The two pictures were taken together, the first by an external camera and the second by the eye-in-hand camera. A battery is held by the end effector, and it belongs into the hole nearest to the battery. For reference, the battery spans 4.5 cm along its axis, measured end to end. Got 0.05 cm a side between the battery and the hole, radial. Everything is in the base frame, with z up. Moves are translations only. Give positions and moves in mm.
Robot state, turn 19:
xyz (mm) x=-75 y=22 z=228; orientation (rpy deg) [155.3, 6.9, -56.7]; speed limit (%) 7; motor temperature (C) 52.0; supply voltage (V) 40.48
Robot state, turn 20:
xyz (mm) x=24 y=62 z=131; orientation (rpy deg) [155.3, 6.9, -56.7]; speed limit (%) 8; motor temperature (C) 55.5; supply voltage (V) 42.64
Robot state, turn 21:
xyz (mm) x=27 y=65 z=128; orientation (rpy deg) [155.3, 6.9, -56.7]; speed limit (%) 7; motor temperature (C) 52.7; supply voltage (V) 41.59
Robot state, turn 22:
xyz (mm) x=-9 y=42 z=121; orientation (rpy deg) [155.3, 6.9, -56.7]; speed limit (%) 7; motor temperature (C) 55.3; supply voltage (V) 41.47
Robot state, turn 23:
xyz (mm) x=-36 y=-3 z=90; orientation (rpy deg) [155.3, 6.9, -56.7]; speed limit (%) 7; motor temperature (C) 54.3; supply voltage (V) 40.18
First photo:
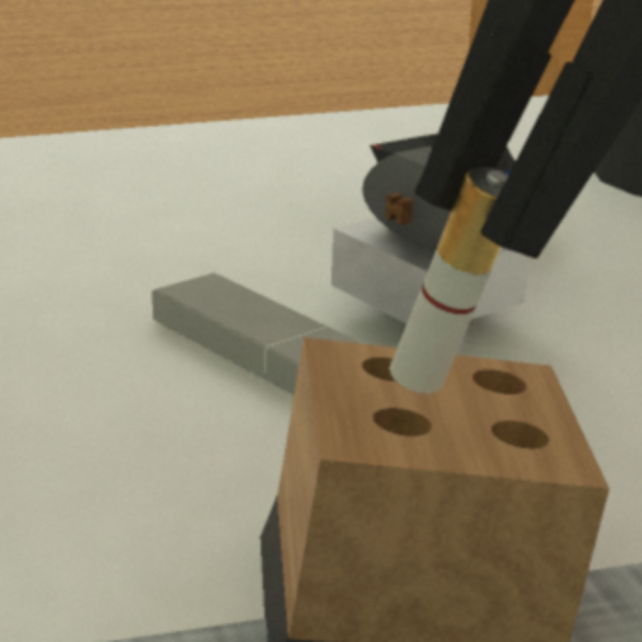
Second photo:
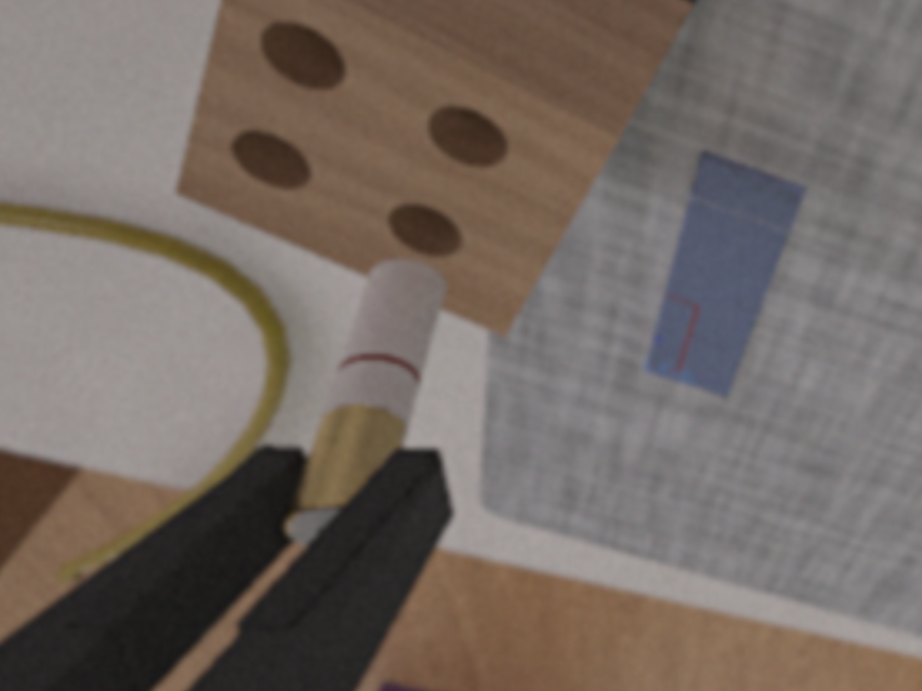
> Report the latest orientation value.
[155.3, 6.9, -56.7]
